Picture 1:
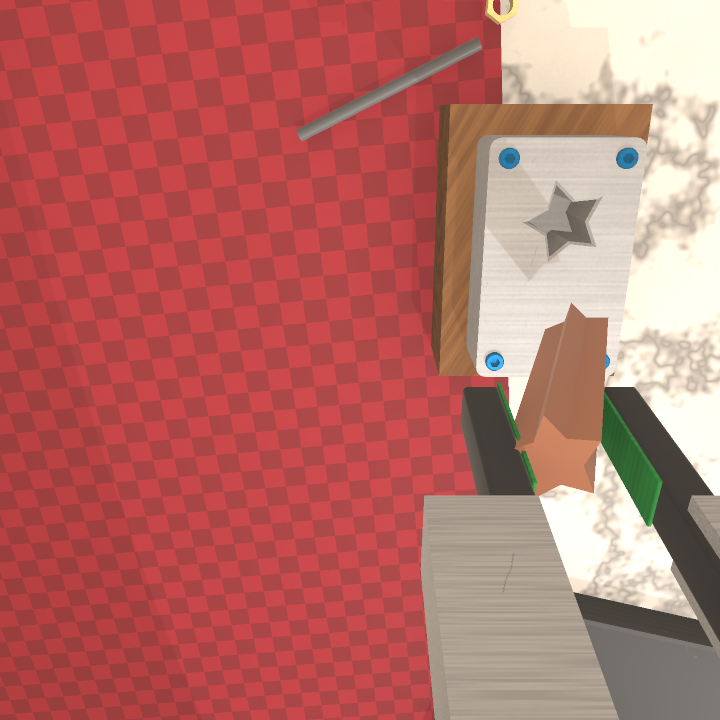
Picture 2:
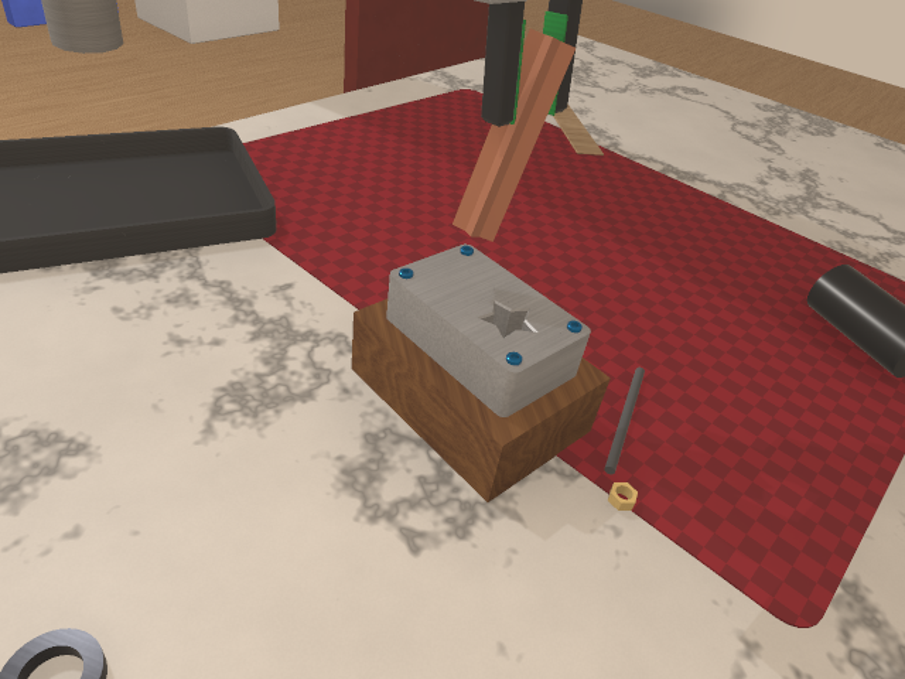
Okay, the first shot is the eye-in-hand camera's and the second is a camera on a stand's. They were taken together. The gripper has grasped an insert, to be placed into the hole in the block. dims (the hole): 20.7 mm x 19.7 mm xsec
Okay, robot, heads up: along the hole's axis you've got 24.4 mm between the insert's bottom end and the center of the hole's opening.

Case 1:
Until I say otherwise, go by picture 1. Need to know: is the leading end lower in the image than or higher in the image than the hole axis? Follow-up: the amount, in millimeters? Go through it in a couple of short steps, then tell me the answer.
Leading end at [578, 332], hole at [565, 222]
Gap along the axis ≈ 24.4 mm
Pushed straight in, it lands at [553, 307]
Its miss has a component of 85.6 px toward the bottom of the picture
Scale that way ≈ 3.33 px/mm
Offset = 85.6 / 3.33 = 25.7 mm
So: Lower, 25.7 mm
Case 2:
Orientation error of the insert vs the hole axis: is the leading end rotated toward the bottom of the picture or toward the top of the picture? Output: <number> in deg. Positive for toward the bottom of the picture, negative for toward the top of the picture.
-1
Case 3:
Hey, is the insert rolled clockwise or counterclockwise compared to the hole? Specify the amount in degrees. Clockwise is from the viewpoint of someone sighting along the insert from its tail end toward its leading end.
0°
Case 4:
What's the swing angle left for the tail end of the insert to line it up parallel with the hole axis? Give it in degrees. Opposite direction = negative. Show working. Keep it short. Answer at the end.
Leading end at [578, 332]
50 mm back along its center line: [564, 410]
If it were straight, that would be at [655, 413]
The difference has a component of 85.9 px left
At about 5.03 px/mm, that's 85.9 / 5.03 = 17.1 mm
Its tail end leans asin(17.1 / 50) = 20° that way, so its leading end points right
So: -20
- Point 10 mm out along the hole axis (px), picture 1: [575, 227]
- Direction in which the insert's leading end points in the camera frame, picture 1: [0.34, -0.34, 0.88]
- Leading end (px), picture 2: [473, 231]
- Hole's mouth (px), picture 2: [508, 319]
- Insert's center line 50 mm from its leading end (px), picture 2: [527, 100]
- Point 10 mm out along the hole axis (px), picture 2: [513, 297]
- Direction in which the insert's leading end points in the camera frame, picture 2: [-0.36, 0.84, 0.39]
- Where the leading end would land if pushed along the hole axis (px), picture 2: [464, 284]
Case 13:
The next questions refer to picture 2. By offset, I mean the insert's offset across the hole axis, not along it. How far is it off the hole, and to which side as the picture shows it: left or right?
19.3 mm to the left
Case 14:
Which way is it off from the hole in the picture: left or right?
Left
